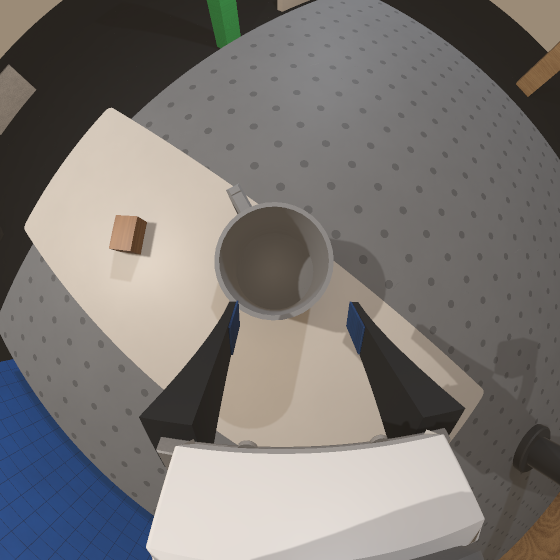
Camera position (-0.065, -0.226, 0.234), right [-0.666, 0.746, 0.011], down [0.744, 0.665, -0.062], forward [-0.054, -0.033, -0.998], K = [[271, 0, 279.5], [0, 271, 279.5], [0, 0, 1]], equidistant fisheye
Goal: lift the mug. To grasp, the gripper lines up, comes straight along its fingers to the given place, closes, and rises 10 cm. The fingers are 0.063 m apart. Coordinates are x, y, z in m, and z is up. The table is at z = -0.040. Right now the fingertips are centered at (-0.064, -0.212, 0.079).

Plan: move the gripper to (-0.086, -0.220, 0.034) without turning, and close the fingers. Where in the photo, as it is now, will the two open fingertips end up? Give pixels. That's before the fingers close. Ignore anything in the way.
(259, 280) and (342, 281)

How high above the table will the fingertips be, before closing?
0.074 m

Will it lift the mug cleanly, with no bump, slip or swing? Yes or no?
Yes
